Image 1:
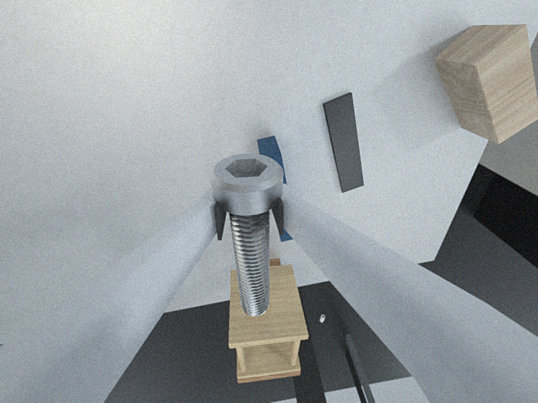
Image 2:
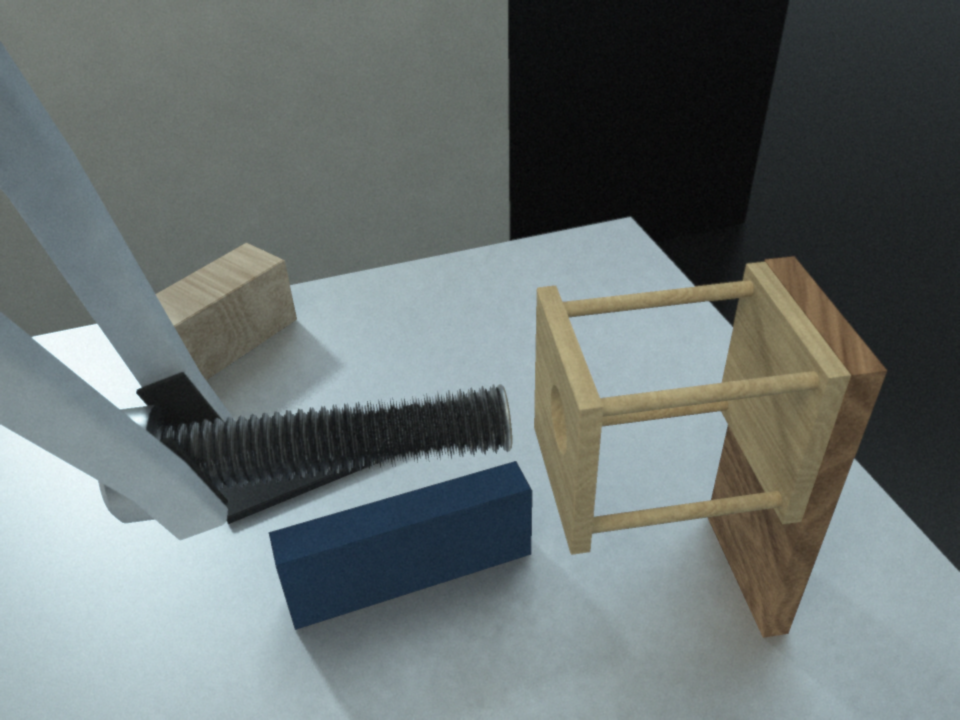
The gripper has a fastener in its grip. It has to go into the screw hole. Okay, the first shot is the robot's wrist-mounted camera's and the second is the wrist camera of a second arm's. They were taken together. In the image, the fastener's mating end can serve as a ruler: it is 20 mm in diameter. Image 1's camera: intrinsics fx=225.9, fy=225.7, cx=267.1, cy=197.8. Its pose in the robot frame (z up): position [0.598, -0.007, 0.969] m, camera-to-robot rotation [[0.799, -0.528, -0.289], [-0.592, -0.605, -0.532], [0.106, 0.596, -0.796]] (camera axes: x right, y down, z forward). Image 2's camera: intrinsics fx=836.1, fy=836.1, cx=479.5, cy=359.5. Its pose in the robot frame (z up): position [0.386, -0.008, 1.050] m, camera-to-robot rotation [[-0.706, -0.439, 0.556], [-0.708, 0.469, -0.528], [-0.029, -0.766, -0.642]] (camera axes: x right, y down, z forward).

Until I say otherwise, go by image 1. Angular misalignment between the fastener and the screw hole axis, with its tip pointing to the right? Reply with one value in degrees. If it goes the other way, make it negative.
0
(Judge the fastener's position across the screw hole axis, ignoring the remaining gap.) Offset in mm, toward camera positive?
5.1 mm
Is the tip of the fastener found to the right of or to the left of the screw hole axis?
left
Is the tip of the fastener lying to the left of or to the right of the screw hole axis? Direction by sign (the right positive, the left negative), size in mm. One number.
-1.4
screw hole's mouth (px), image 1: [257, 307]
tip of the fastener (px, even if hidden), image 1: [255, 303]
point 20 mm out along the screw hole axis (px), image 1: [256, 292]
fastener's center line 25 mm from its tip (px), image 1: [254, 282]
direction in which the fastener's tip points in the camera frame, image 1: [0.00, 0.80, 0.60]
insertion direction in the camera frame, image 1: [0.01, 0.80, 0.60]
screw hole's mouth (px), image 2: [558, 419]
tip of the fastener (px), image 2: [506, 417]
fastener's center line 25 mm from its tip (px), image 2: [419, 428]
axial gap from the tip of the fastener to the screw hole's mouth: 15.5 mm
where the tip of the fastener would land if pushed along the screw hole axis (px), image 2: [560, 410]
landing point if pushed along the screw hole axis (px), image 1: [256, 313]
